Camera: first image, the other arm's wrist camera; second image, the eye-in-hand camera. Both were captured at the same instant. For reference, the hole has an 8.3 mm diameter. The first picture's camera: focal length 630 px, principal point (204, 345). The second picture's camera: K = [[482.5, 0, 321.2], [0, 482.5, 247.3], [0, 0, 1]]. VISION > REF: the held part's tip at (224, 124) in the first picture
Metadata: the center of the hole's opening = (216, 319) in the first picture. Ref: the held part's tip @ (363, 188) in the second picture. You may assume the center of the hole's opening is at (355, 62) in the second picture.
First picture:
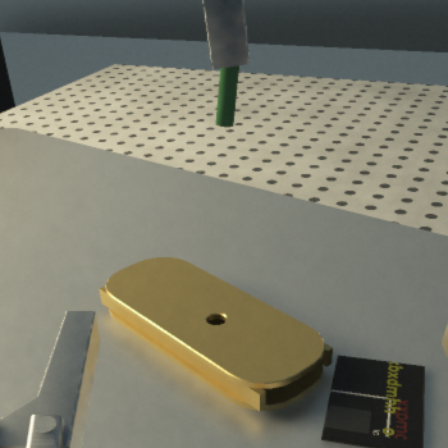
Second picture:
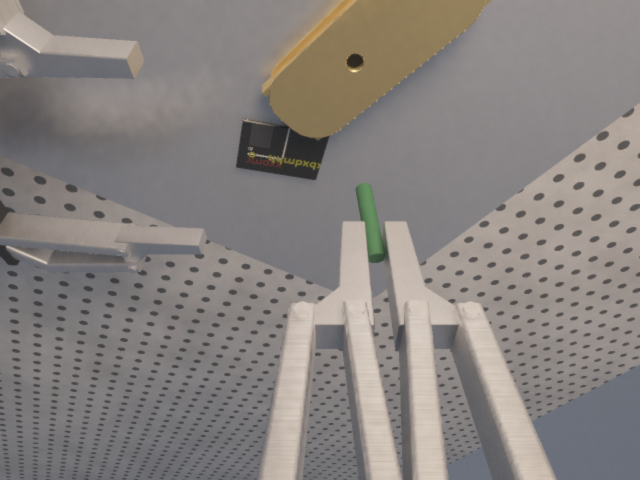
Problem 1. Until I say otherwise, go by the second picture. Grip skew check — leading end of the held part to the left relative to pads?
yes
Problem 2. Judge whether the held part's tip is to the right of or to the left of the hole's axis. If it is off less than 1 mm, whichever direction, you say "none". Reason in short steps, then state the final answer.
Leading end at (363, 188), hole at (355, 62)
Gap along the axis ≈ 81.1 mm
Pushed straight in, it lands at (347, 74)
Its miss has a component of 9.7 px to the left
Scale that way ≈ 2.12 px/mm
Offset = 9.7 / 2.12 = 4.6 mm
Answer: left
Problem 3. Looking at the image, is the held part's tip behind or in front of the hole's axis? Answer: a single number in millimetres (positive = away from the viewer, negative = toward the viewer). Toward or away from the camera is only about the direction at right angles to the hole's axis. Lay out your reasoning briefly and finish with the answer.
The second picture: leading end at (363, 188), hole at (355, 62)
The first picture: leading end at (224, 124), hole at (216, 319)
Let g be the gap along the axis, d the offset away from the second picture's camera, and s the offset to the right in the second picture
s ≈ -4.6 mm
In the second picture it looks 43.5 mm out along the axis: 0.48 g + 0.88 d + 0.02 s = 43.5
In the first picture it looks 65.1 mm out along the axis: 0.83 g + 0.08 d + 0.55 s = 65.1
Solving: g = 81.0 mm, d = 5.4 mm
Answer: 5.4
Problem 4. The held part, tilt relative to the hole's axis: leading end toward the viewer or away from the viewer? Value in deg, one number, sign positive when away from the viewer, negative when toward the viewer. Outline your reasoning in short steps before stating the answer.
Leading end at (363, 188)
30 mm back along its center line: (376, 256)
If it were straight, that would be at (372, 249)
The difference has a component of 7.6 px away from the viewer
At about 1.92 px/mm, that's 7.6 / 1.92 = 4.0 mm
Its tail end leans asin(4.0 / 30) = 8° that way, so its leading end points toward the viewer
Answer: -8
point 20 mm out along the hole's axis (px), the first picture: (214, 277)
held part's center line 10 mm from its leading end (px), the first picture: (227, 93)
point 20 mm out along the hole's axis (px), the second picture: (358, 85)
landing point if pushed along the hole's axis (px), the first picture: (230, 323)
